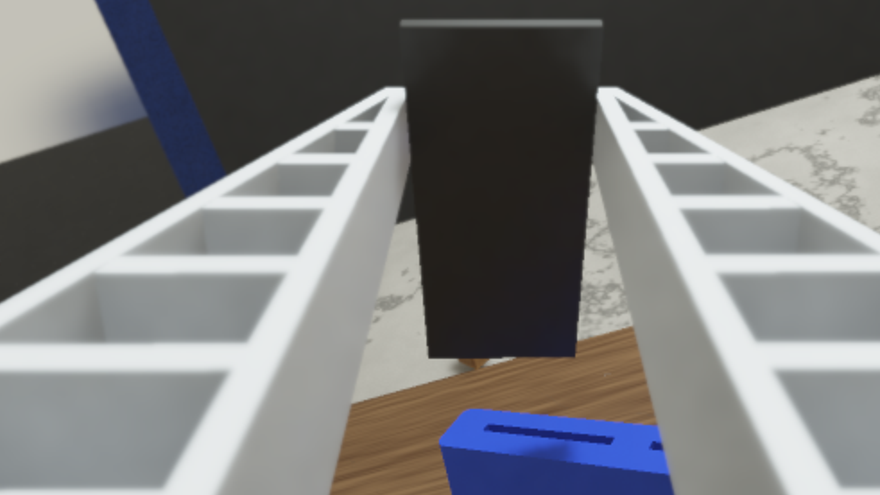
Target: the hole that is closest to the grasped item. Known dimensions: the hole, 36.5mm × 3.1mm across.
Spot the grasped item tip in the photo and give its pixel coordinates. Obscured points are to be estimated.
(501, 354)
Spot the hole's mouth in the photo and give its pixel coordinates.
(546, 433)
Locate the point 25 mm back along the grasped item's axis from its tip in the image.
(501, 285)
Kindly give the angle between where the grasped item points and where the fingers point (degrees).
72
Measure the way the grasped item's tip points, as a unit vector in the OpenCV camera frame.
[0.00, 0.82, 0.58]
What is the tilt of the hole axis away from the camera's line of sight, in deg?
58
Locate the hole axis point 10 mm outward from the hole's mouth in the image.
(537, 397)
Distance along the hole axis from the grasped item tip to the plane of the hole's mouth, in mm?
25.1 mm
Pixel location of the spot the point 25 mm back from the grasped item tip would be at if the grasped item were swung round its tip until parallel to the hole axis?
(479, 258)
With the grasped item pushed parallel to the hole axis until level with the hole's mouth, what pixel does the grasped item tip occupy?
(523, 446)
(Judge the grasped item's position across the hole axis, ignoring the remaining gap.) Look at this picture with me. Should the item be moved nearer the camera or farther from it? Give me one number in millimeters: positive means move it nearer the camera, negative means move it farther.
-2.8 mm
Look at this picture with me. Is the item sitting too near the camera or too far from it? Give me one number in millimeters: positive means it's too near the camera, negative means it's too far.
+2.8 mm
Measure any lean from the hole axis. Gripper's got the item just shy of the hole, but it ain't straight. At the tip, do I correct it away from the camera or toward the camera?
Toward
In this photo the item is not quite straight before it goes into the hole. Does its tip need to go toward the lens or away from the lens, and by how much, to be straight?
Toward the lens, 28°
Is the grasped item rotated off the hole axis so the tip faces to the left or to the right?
left
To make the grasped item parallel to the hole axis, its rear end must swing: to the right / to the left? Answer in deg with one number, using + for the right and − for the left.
-9
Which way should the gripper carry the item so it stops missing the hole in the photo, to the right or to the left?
It should carry it to the right.
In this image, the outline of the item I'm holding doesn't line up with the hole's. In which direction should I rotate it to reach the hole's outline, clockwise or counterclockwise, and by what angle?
Clockwise, 25°.
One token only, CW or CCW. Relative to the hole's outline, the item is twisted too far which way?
CCW
